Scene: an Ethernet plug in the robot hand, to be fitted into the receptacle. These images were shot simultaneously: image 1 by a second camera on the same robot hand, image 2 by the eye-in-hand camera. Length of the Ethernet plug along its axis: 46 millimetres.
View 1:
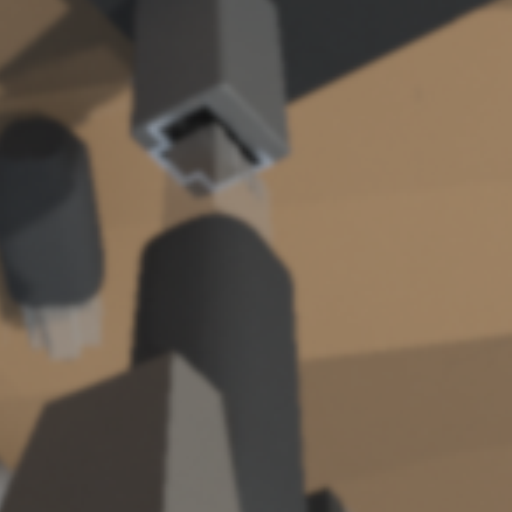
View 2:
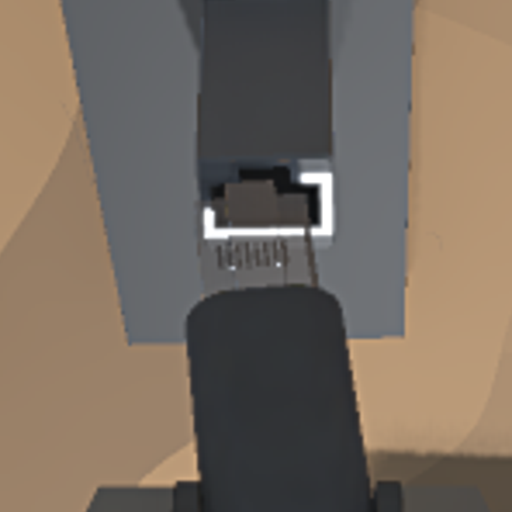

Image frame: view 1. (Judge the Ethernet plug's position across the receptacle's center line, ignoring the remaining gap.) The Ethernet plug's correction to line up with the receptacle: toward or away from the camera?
Toward

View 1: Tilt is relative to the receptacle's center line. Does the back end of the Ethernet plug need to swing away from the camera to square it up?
Yes
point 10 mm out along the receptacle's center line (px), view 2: [266, 276]
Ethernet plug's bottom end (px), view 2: [249, 217]
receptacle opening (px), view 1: [210, 145]
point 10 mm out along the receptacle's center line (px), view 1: [212, 215]
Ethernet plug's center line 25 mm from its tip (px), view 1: [215, 350]
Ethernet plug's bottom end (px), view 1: [218, 166]
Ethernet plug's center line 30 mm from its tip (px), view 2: [279, 448]
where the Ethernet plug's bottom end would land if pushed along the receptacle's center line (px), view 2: [250, 205]
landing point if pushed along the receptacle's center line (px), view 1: [218, 154]
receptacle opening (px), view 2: [267, 206]
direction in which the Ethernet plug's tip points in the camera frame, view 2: [-0.11, -0.84, 0.54]
